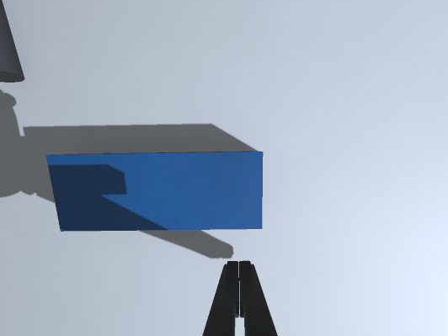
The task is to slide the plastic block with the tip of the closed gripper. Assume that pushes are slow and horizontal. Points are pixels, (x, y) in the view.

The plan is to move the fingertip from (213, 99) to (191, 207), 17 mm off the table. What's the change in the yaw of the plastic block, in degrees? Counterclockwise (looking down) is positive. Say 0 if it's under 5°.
-27
